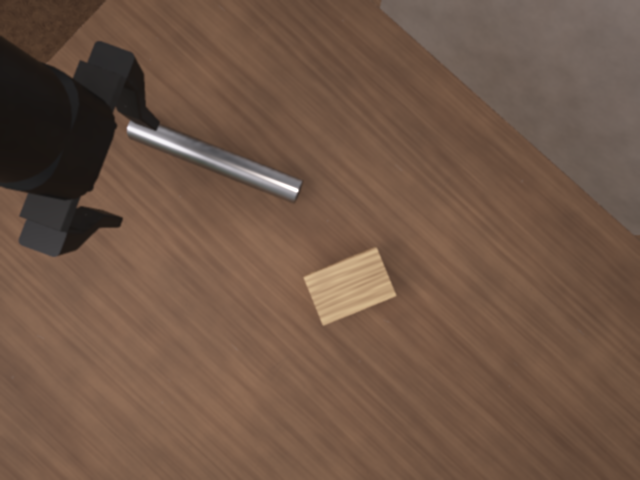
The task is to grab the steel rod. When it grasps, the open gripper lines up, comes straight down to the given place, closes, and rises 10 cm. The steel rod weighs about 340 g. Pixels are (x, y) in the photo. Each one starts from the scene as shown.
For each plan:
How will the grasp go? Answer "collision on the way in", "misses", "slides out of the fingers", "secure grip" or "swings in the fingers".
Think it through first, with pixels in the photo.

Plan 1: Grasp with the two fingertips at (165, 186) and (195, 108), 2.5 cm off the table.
Way in: clear.
Between the pads: nothing. They close 0.5 cm short of it.
Answer: misses

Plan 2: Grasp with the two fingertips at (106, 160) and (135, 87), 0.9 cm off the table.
Way in: clear.
Between the pads: nothing. They close 0.3 cm to the side of it.
Answer: misses

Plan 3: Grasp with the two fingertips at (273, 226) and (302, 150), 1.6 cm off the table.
Way in: clear.
The fingers overlap it by 0.4 cm from their tips.
They meet a corner or a slope.
That's too steep for friction to hold.
Answer: slides out of the fingers

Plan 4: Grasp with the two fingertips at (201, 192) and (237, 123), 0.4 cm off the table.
Way in: clear.
The fingers overlap it by 1.6 cm from their tips.
Width at the pads: 2.0 cm
Once gripped, the pads press on it head-on.
Weight: about 340 g
Center of mass: (216, 159), 0.0 cm horizontally from the middle of where it's gripped
The pads can hold that.
Answer: secure grip

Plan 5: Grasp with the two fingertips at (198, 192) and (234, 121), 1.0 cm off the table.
Way in: clear.
The fingers overlap it by 1.0 cm from their tips.
Width at the pads: 2.0 cm
Once gripped, the pads press on it about 5° from head-on.
Weight: about 340 g
Center of mass: (216, 159), 0.1 cm horizontally from the middle of where it's gripped
The pads can hold that.
Answer: secure grip
